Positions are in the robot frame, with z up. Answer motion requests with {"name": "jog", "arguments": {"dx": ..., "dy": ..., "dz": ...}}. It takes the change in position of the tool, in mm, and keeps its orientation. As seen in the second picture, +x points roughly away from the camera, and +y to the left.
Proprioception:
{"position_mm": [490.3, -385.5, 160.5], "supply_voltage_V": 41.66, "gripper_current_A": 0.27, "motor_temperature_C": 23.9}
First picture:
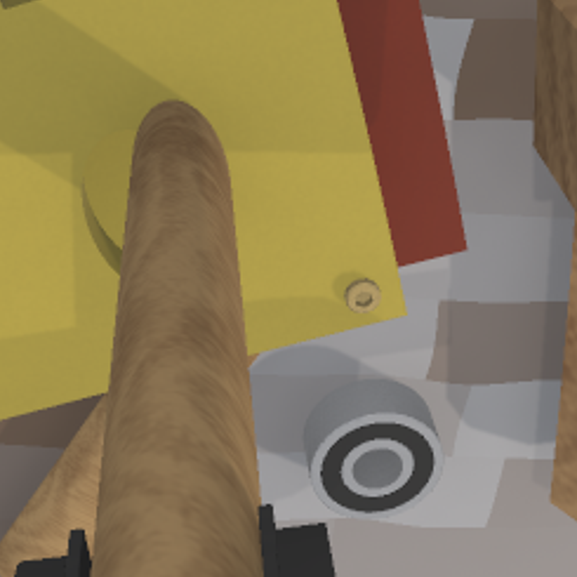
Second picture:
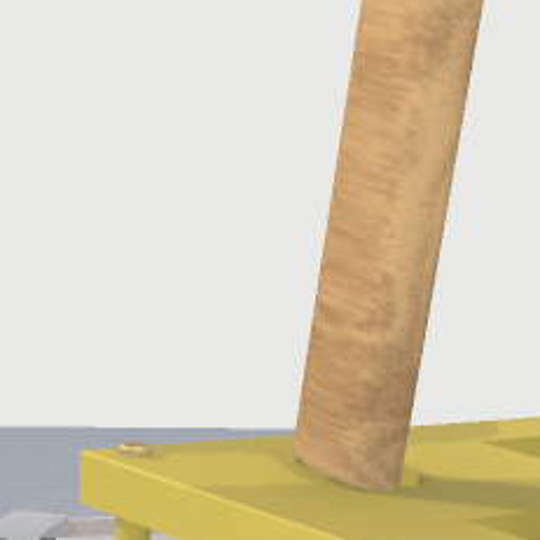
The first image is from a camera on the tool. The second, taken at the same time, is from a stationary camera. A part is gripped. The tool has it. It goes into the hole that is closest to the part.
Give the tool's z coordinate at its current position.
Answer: 160.5
